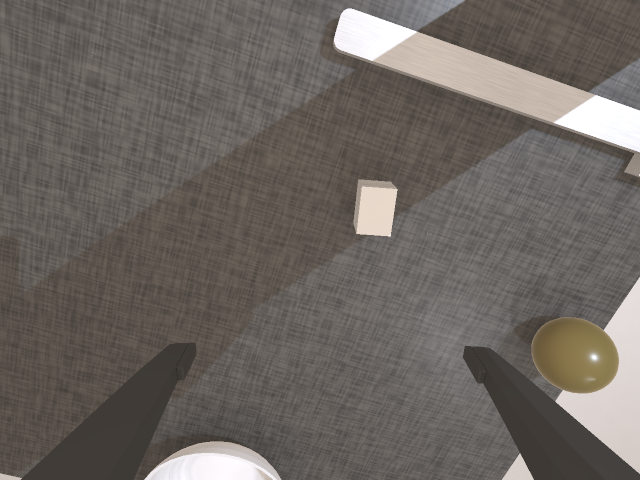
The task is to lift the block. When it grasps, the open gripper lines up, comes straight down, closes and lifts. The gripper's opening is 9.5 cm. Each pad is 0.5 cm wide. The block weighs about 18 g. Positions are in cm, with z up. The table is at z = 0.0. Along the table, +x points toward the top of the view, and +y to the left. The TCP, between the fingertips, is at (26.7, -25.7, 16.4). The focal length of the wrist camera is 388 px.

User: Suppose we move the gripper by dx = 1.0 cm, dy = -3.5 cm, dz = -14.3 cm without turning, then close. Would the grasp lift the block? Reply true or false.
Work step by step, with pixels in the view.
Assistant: Open fingertips: (305, 211) and (442, 213)
Their height above the table: 2.1 cm
Way in: clear.
The fingers overlap it by 0.4 cm from their tips.
Width at the pads: 2.3 cm
Once gripped, the pads press on it head-on.
Weight: about 18 g
Center of mass: (374, 207), 0.2 cm horizontally from the middle of where it's gripped
The pads can hold that.
Answer: true
